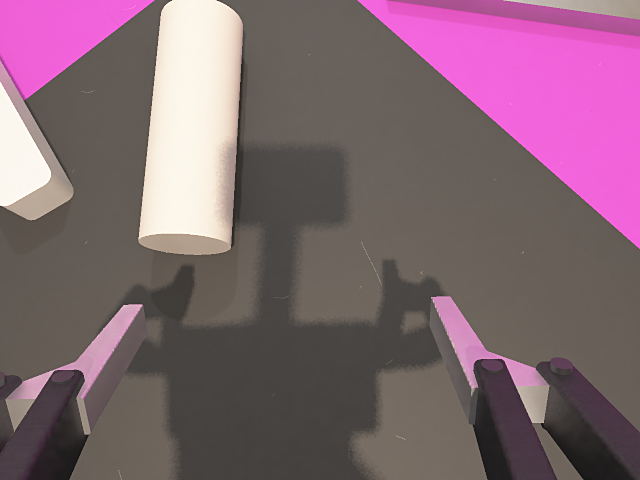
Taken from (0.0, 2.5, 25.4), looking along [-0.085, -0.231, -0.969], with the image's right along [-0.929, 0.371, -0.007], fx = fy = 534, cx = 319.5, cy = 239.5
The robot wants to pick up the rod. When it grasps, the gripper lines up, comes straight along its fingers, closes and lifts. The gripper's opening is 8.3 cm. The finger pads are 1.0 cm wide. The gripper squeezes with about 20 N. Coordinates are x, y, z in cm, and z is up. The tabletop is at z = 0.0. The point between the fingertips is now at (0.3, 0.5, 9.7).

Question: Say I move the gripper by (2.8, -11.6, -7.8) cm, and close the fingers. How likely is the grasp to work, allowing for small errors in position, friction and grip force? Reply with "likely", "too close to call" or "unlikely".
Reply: likely

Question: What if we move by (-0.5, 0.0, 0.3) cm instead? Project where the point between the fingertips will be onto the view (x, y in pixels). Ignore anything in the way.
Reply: (303, 306)

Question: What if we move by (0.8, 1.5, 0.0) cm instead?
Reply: (280, 374)

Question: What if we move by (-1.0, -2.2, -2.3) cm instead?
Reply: (297, 251)

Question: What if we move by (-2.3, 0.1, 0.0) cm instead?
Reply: (362, 289)
